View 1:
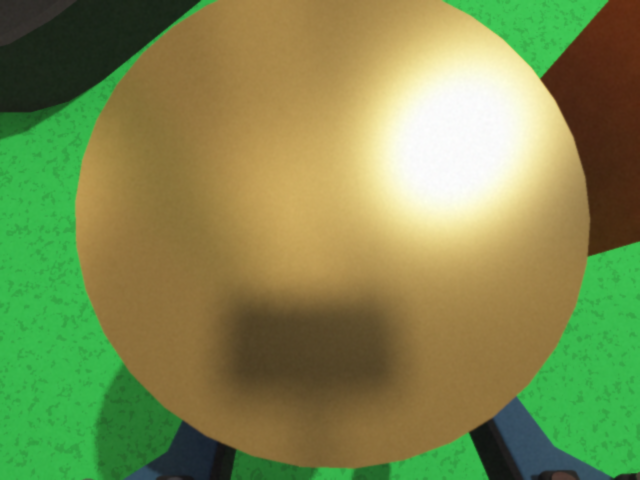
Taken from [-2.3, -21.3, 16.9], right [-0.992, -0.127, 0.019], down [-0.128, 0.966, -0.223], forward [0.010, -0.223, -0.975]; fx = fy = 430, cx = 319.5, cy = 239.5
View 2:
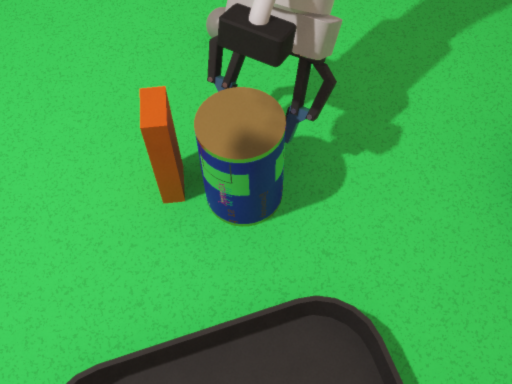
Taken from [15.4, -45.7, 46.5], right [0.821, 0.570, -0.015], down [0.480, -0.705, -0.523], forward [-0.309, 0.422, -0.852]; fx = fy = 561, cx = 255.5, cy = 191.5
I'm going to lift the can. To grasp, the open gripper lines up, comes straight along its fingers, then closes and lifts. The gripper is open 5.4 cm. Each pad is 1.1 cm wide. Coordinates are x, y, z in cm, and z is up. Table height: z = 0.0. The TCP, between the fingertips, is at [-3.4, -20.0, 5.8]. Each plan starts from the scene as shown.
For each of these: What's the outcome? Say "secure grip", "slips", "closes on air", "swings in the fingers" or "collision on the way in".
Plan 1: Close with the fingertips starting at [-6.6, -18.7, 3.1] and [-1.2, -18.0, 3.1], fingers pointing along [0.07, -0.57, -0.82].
closes on air
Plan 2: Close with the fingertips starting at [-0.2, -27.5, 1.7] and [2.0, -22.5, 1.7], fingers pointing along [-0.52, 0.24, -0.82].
slips
